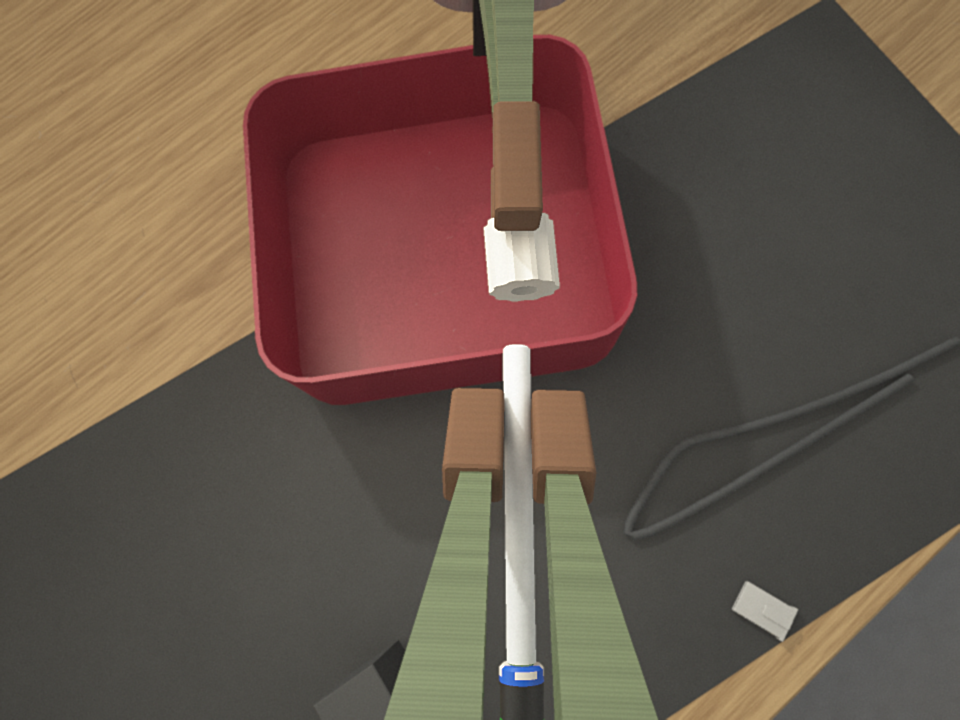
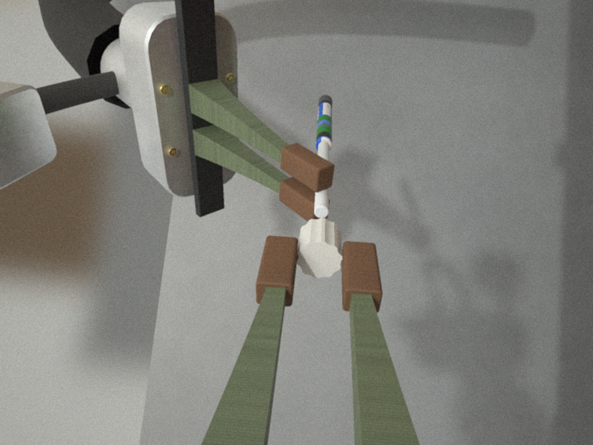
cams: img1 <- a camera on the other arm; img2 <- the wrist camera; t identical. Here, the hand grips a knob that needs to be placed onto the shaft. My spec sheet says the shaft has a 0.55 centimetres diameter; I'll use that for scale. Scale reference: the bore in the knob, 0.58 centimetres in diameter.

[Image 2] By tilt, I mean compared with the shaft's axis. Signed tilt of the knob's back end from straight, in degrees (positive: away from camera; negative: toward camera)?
-4°

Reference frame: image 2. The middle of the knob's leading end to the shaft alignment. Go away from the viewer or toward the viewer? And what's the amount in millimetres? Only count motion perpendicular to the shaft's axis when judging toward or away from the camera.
1.9 mm toward

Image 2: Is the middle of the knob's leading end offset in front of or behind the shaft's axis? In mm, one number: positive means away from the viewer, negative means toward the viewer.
1.9

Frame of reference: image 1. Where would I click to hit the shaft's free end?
(516, 347)

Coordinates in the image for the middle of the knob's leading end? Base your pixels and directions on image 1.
(524, 290)

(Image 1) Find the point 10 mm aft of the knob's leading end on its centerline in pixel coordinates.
(520, 246)

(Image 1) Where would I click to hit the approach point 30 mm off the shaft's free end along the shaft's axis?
(514, 213)

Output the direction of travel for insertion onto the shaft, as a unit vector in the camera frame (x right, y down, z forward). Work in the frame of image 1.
[0.00, 0.98, -0.21]

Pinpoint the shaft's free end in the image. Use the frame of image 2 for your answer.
(321, 212)

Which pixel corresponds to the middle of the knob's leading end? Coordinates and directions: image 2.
(320, 235)

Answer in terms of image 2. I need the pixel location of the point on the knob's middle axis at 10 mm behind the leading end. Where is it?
(319, 251)

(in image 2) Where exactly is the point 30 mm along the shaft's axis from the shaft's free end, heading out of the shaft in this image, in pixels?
(319, 263)

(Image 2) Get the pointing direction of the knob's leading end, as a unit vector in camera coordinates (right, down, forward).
[0.07, -0.50, 0.86]

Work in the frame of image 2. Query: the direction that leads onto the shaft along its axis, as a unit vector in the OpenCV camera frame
[0.07, -0.56, 0.82]

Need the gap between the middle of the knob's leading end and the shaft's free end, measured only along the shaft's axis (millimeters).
12.4

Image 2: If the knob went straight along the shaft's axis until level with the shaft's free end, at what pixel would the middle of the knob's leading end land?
(321, 216)

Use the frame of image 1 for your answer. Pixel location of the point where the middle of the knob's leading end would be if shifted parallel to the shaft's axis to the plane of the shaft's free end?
(525, 347)

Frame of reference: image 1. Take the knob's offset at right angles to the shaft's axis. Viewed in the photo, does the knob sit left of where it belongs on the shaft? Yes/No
No

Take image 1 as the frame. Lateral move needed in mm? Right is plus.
-1.9 mm
